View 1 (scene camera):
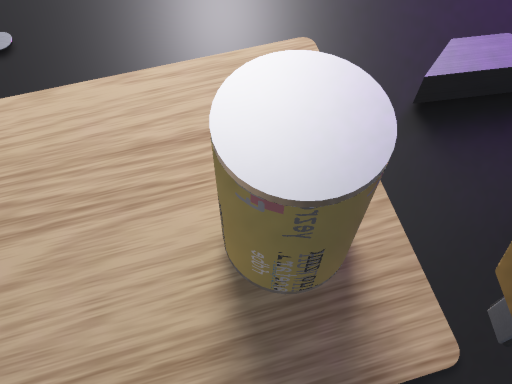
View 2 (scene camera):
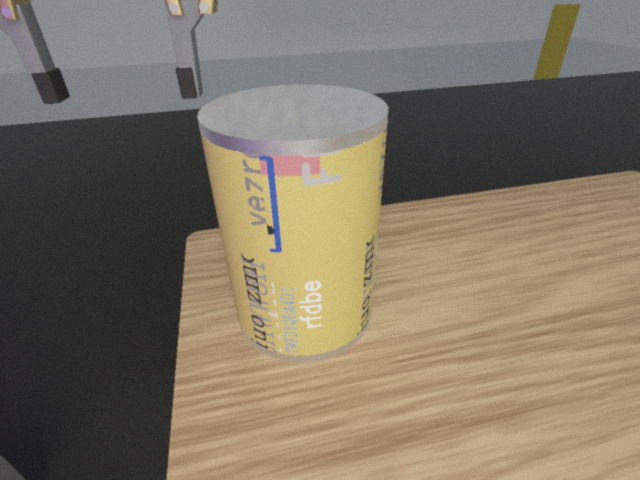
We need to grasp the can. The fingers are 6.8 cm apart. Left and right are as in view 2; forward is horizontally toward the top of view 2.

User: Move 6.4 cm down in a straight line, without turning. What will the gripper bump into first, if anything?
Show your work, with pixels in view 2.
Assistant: Path of the gripper's tip: (125, 97) to (154, 194)
Height above the table: 9.5 cm to 3.1 cm
Nothing is in the way.
Answer: Nothing
